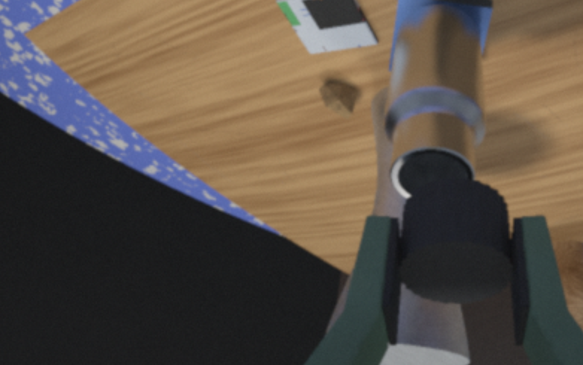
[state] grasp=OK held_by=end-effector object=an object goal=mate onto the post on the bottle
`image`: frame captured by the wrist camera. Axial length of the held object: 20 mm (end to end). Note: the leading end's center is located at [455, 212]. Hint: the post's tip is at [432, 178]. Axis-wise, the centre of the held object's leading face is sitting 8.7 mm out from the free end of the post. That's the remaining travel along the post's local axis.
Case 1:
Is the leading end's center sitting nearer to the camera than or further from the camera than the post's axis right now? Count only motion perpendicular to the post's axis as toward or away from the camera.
Further
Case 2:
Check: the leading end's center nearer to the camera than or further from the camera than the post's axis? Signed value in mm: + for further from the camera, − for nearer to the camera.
+4.2
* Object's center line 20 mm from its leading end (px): [456, 273]
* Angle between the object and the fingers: 0°
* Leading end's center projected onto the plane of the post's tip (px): [455, 189]
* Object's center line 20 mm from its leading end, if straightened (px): [455, 273]
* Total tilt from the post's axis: 0°
